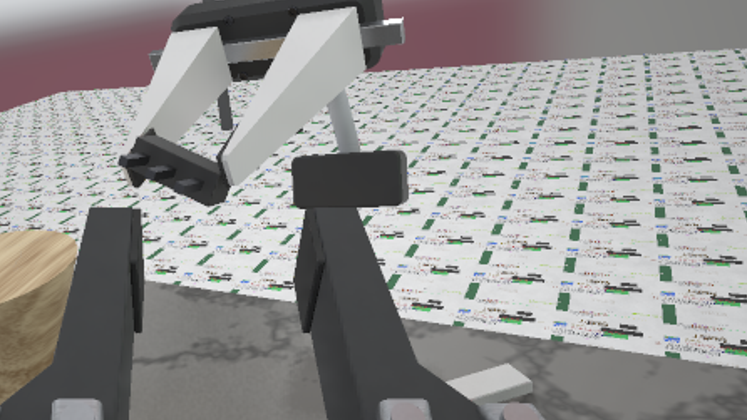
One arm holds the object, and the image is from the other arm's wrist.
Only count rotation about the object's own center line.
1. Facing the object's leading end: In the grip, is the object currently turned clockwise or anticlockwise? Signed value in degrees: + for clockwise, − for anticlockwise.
25

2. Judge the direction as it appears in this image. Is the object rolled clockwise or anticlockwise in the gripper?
Clockwise

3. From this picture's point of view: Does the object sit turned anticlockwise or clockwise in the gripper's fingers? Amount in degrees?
25 deg clockwise
